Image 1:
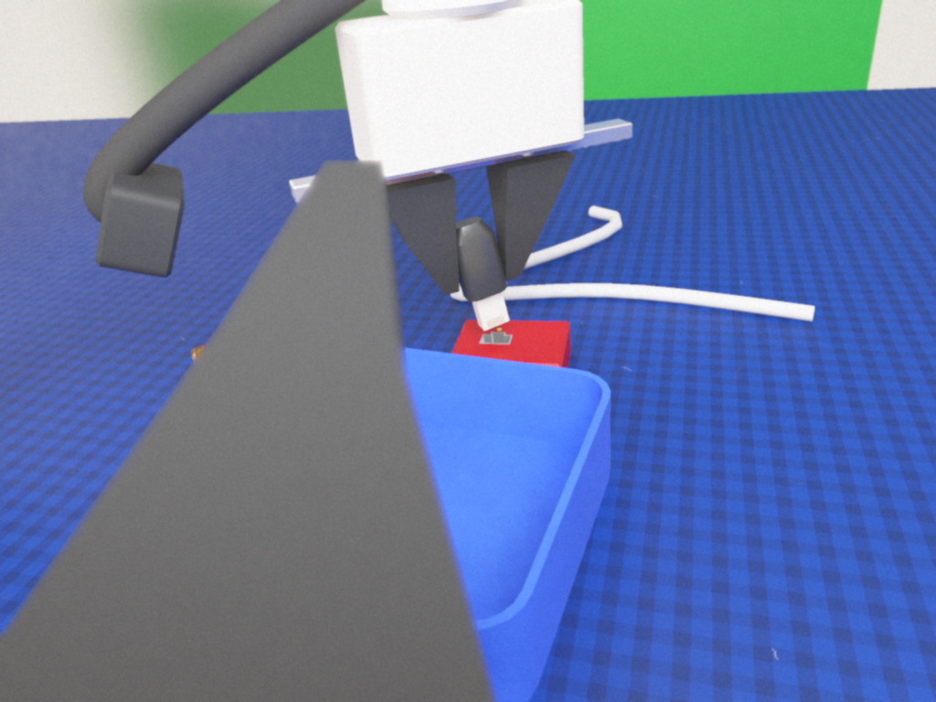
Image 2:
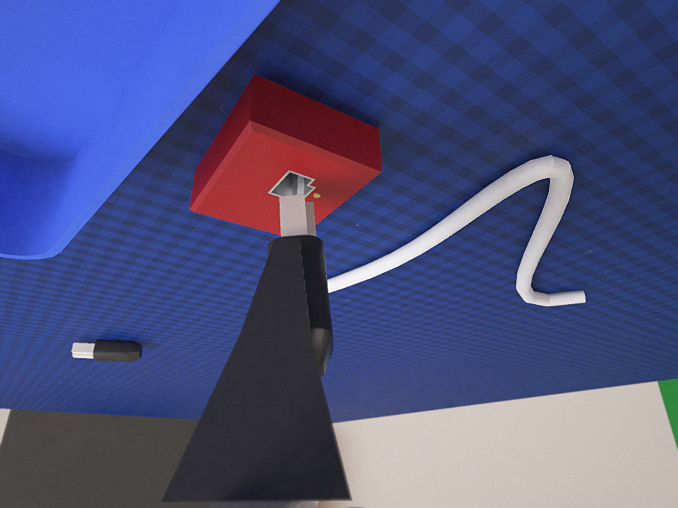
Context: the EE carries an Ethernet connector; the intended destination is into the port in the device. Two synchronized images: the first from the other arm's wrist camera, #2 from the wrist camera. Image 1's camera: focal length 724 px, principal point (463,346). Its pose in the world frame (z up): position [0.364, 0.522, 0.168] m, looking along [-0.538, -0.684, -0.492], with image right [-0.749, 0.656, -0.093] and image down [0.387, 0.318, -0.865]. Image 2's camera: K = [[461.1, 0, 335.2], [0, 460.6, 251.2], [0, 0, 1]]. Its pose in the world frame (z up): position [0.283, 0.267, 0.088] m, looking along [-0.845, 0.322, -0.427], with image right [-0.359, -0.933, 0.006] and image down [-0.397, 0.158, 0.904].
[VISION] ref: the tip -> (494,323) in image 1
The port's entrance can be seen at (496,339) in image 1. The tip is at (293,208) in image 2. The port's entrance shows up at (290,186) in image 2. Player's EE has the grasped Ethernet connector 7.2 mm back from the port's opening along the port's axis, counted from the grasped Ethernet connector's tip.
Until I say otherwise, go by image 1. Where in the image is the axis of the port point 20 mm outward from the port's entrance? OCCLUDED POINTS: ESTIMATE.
(492,297)
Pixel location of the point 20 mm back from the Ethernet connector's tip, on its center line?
(482,281)
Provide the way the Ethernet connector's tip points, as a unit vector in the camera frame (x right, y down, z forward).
[0.26, 0.86, 0.44]
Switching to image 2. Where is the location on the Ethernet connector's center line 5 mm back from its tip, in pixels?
(294,223)
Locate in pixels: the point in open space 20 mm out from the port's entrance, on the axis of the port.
(288,250)
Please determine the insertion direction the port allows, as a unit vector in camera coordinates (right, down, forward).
[-0.01, -0.90, 0.43]
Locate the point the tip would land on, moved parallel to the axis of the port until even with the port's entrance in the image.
(294,186)
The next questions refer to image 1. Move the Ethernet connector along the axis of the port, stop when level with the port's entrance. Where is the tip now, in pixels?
(495,338)
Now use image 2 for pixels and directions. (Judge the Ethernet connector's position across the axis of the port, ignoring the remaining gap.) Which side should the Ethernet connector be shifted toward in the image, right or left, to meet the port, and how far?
Left, 0.9 mm
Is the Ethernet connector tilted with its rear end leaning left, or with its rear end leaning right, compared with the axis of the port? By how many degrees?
Right, 4.6°
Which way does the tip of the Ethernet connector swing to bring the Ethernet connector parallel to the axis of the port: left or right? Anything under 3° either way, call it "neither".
Right
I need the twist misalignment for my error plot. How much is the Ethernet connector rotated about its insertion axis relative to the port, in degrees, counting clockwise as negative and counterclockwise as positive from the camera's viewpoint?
32.3°
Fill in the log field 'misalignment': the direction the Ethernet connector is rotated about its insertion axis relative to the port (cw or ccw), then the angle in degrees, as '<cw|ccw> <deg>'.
ccw 32.3
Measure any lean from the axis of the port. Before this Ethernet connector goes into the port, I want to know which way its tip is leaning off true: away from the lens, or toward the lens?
Away from the lens
